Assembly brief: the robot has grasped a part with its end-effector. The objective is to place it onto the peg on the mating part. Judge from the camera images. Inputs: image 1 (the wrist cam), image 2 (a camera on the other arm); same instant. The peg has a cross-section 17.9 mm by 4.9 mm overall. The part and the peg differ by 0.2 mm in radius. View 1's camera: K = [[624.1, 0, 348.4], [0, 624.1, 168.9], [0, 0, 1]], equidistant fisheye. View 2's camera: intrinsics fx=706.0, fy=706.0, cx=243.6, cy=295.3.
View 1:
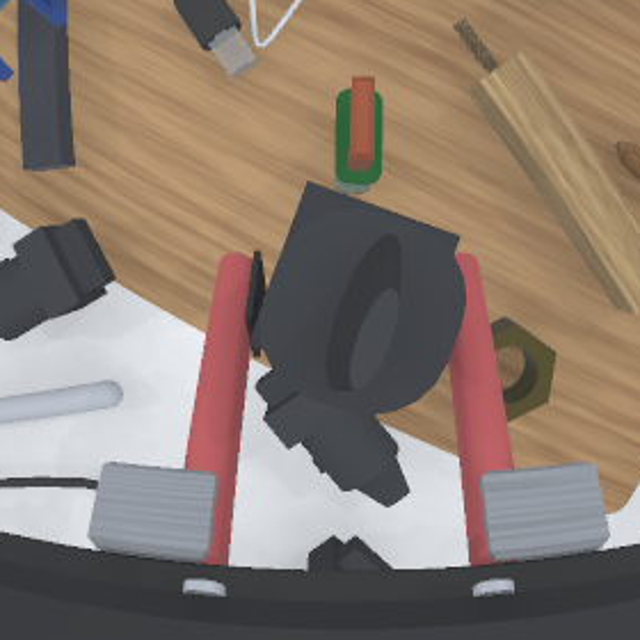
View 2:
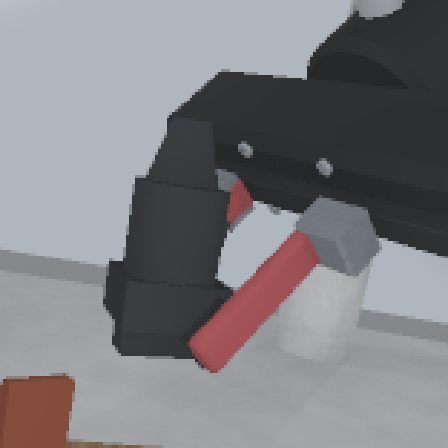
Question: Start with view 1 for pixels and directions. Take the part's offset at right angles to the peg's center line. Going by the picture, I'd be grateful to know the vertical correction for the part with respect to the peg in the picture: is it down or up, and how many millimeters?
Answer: Up, 33.3 mm
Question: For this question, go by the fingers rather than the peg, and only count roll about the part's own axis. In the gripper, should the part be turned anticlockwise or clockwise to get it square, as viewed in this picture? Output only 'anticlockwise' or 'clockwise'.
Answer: anticlockwise
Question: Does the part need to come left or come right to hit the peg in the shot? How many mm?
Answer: Right, 2.9 mm
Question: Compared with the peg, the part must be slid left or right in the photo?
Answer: Right
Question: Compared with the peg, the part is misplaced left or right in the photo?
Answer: Left
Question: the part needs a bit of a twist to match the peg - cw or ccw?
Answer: ccw
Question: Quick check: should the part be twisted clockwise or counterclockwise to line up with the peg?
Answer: counterclockwise
